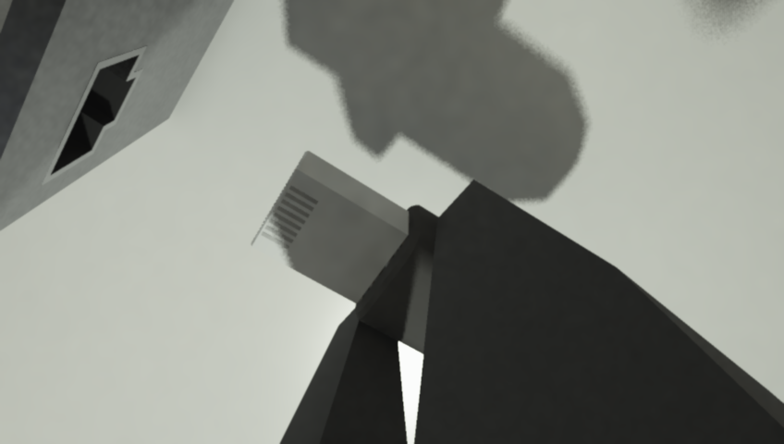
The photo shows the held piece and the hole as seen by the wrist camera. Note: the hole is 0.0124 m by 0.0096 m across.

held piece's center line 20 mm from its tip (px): (417, 277)
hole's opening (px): (95, 113)
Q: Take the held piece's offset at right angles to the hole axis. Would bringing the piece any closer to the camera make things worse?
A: No
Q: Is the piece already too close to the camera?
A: No
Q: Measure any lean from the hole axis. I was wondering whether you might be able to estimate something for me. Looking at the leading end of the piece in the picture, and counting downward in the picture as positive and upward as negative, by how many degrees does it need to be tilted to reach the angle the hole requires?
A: -3°
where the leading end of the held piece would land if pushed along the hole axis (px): (130, 100)
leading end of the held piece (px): (278, 197)
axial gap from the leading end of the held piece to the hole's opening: 19.0 mm
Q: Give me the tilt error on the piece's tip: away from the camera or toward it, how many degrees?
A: Away from the camera, 2°
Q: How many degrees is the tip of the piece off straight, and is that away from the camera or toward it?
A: 2°, away from the camera
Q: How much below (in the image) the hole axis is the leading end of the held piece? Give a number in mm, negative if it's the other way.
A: -3.1
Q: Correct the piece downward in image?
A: Yes
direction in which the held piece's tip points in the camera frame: [-0.84, -0.50, -0.23]
